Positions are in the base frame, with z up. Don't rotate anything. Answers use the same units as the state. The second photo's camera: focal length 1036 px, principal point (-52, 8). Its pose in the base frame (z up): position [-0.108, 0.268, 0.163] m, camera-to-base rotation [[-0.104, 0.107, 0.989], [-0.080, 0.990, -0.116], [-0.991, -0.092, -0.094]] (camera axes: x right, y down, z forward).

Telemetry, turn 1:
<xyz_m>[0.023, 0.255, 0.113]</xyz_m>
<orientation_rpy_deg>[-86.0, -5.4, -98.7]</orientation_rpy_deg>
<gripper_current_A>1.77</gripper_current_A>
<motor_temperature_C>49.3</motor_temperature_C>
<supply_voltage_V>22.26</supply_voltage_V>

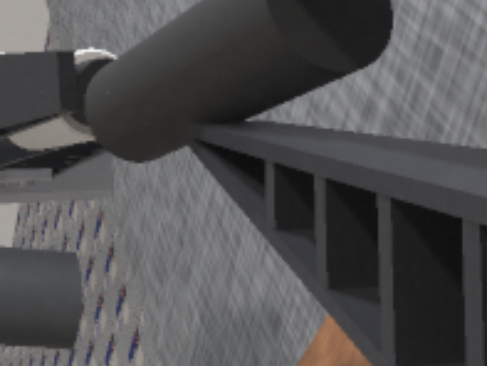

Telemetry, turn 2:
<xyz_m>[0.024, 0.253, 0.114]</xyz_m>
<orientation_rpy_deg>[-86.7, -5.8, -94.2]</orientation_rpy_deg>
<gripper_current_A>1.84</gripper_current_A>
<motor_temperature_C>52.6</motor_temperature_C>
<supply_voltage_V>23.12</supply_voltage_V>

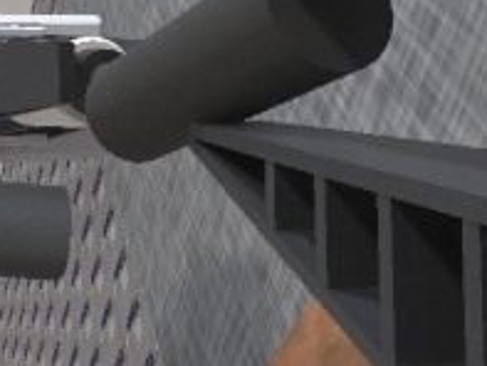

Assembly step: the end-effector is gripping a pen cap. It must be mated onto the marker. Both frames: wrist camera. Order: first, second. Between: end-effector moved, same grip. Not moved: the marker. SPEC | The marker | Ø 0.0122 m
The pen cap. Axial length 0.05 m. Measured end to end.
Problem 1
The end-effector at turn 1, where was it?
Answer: [0.023, 0.255, 0.113]
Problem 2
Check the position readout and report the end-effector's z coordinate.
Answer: 0.114
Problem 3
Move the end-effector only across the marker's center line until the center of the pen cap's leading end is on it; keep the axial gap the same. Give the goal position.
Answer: [0.024, 0.248, 0.112]
